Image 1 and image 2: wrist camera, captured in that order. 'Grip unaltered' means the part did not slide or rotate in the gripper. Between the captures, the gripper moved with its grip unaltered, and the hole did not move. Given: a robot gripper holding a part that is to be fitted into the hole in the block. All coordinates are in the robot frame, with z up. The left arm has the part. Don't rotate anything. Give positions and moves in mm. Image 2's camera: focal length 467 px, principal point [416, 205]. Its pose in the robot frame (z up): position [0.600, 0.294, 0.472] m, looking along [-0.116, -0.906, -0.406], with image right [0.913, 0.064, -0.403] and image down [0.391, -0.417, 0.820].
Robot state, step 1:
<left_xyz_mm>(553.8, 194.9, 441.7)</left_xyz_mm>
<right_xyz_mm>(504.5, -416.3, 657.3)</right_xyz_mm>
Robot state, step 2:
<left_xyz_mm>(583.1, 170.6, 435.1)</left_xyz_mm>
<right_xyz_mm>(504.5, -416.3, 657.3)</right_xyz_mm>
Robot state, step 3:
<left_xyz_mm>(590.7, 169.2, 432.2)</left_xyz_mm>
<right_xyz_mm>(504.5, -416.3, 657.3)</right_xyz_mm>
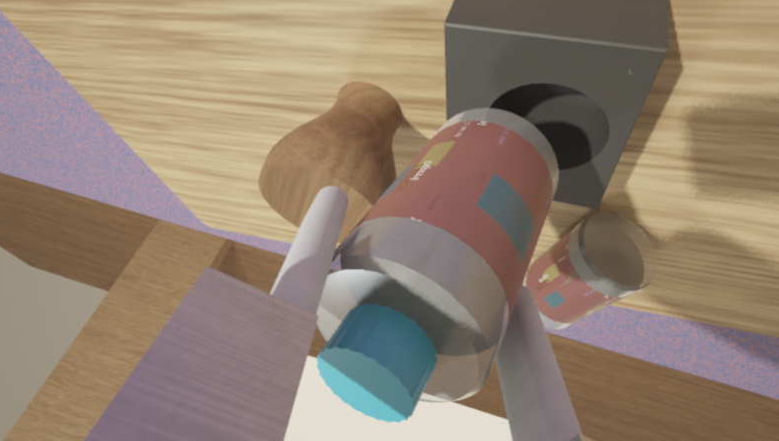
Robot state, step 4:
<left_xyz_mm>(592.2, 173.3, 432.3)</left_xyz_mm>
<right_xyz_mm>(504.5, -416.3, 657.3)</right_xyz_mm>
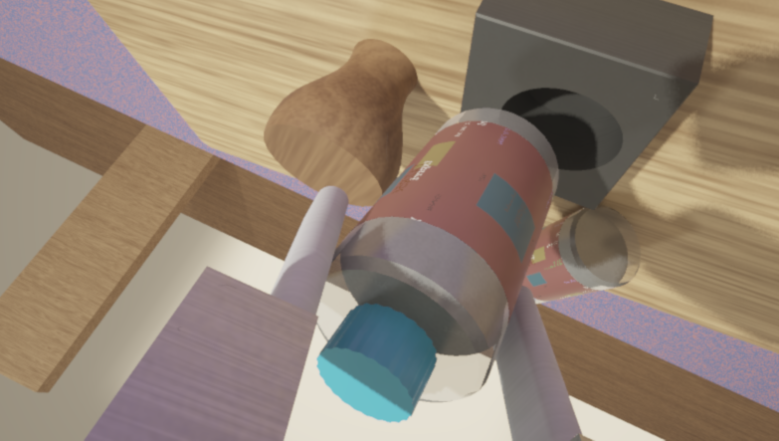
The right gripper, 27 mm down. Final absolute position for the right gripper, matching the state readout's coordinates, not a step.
(504.5, -416.3, 630.3)
